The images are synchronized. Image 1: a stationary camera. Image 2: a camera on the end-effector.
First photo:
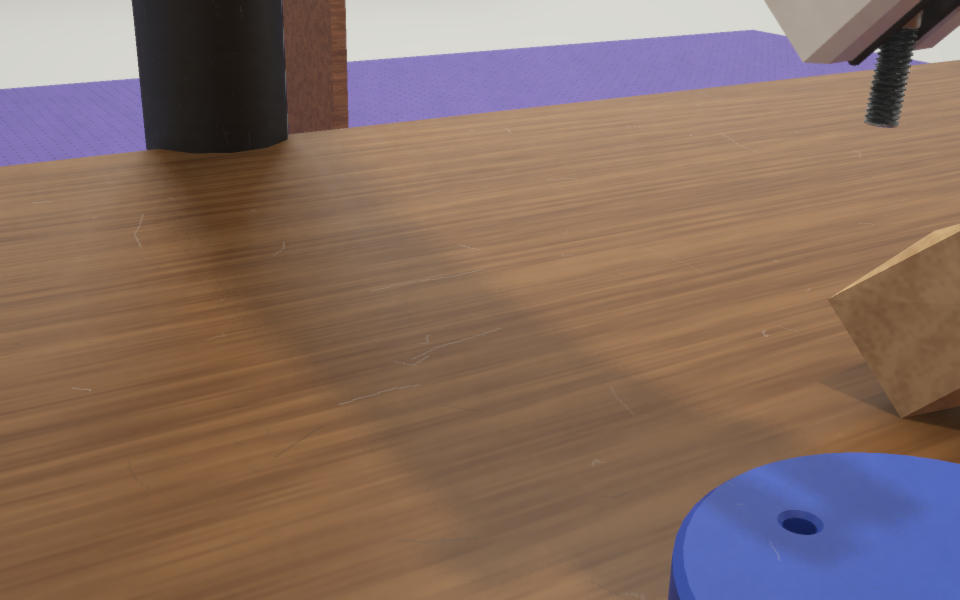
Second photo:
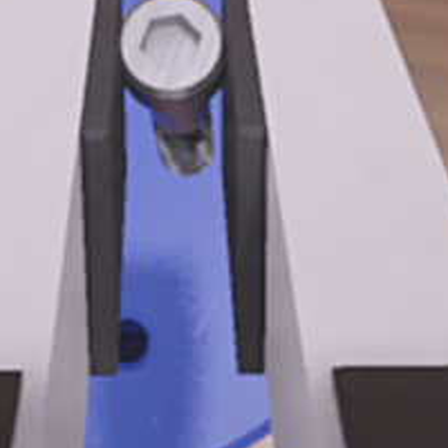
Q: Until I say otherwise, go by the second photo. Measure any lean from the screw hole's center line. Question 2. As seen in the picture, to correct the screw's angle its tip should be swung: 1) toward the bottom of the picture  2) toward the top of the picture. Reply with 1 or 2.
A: 2

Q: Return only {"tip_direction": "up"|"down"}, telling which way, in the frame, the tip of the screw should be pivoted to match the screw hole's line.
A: {"tip_direction": "up"}

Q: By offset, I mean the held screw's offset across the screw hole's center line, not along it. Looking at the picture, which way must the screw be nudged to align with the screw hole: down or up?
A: Down

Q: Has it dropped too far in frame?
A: No

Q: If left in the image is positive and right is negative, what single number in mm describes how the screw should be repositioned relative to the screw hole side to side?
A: +7.9 mm

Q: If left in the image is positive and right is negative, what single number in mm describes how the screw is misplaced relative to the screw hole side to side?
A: -7.9 mm

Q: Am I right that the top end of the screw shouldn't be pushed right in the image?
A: No

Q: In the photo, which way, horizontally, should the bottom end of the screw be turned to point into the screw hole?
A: Left
